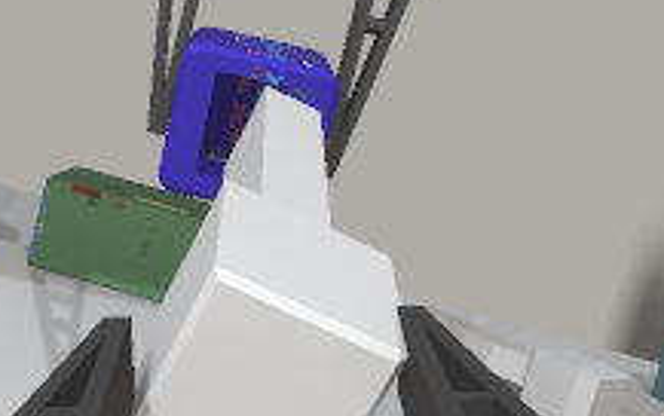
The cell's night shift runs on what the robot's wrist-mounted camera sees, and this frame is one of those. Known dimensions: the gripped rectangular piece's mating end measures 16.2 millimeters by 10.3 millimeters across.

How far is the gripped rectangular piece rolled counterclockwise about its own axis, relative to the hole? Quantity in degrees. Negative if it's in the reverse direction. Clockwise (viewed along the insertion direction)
-14
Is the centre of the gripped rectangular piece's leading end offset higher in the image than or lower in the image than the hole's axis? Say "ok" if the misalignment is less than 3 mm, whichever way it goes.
ok
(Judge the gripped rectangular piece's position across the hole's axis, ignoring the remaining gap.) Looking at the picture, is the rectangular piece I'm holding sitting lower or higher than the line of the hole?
lower
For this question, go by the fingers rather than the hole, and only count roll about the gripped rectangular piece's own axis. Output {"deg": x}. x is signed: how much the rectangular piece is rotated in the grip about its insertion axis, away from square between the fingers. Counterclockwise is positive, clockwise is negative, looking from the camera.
{"deg": -28}
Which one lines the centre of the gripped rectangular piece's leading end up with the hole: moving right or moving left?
left
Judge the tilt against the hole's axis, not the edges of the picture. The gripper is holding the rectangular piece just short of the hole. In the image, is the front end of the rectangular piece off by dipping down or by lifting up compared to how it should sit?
up
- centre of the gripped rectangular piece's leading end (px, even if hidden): [272, 138]
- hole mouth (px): [240, 129]
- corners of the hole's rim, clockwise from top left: [216, 70], [287, 86], [264, 187], [194, 172]
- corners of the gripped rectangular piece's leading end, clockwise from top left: [268, 89], [315, 112], [276, 185], [230, 163]
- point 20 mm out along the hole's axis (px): [240, 151]
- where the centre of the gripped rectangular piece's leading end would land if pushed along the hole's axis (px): [272, 135]
